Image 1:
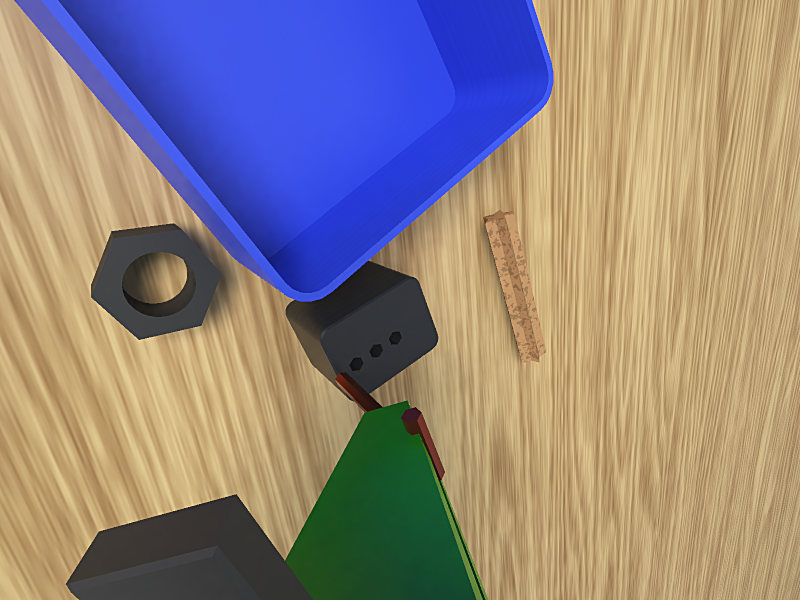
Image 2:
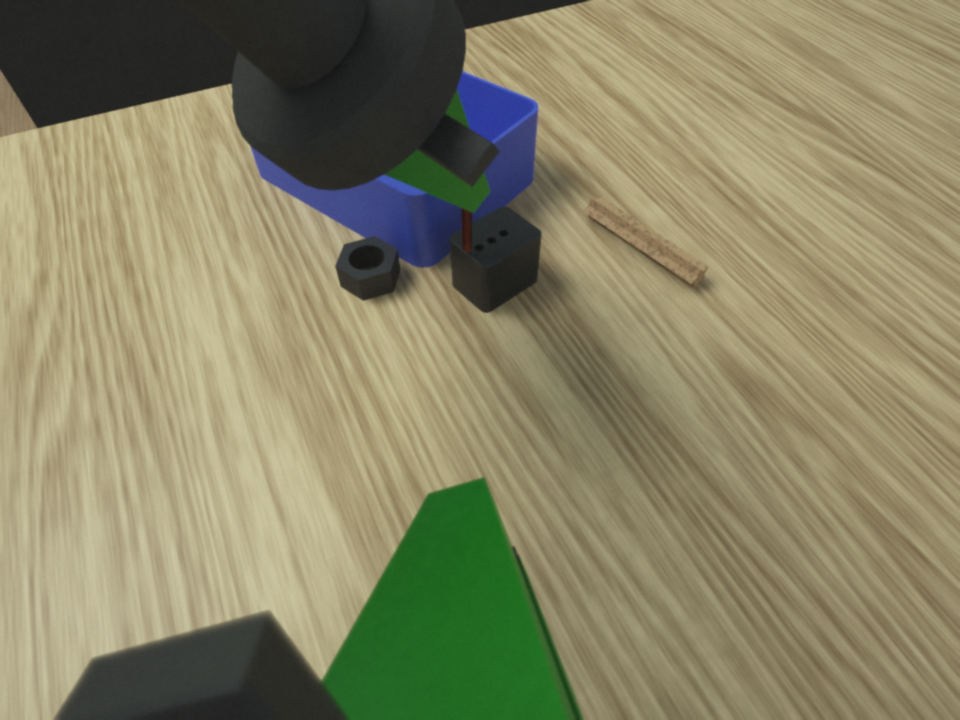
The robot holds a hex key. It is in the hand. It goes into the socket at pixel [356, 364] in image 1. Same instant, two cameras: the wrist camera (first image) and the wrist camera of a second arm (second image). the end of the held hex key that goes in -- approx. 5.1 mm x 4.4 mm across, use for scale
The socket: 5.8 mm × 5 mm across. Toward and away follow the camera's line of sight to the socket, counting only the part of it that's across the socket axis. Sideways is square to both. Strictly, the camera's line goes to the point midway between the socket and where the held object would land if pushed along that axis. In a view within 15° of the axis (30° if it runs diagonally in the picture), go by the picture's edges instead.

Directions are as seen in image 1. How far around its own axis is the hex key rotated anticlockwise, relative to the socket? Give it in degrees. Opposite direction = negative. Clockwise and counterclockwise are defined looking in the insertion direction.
0

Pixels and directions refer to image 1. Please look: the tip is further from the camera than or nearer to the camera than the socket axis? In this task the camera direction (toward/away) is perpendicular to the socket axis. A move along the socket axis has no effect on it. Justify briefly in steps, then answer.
Image 1: tip at (341, 378), socket at (356, 364)
Image 2: tip at (467, 249), socket at (479, 247)
Let g be the gap along the axis, d the offset away from image 1's camera, and s the offset downward in image 1
s ≈ 7.0 mm
In image 1 it looks -1.2 mm out along the axis: 0.57 g + 0.82 d - 0.03 s = -1.2
In image 2 it looks -0.8 mm out along the axis: 0.74 g - 0.33 d - 0.59 s = -0.8
Solving: g = 3.0 mm, d = -3.3 mm
So: Nearer

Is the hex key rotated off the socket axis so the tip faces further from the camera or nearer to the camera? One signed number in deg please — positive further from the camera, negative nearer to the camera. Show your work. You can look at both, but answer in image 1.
Tip at (341, 378)
50 mm back along its center line: (422, 457)
If it were straight, that would be at (423, 449)
The difference has a component of 4.3 px further from the camera
At about 2.67 px/mm, that's 4.3 / 2.67 = 1.6 mm
Its rear end leans asin(1.6 / 50) = 2° that way, so its tip points nearer to the camera
So: -2

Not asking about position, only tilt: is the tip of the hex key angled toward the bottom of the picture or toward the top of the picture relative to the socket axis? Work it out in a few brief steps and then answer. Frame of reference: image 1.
Tip at (341, 378)
50 mm back along its center line: (422, 457)
If it were straight, that would be at (423, 449)
The difference has a component of 6.8 px toward the bottom of the picture
At about 3.92 px/mm, that's 6.8 / 3.92 = 1.7 mm
Its rear end leans asin(1.7 / 50) = 2° that way, so its tip points toward the top of the picture
So: Up
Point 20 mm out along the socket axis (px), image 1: (384, 385)
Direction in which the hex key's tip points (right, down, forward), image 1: [-0.52, -0.29, 0.80]
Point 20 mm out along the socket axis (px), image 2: (479, 218)
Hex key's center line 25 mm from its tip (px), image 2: (466, 212)
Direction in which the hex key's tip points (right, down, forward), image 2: [0.00, 0.57, 0.82]
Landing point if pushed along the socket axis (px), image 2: (467, 253)
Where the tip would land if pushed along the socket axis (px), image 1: (337, 374)

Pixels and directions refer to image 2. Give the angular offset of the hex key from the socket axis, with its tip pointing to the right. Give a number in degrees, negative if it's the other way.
-1

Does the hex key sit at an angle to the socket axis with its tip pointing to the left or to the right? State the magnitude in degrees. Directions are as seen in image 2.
Left, 1 degree
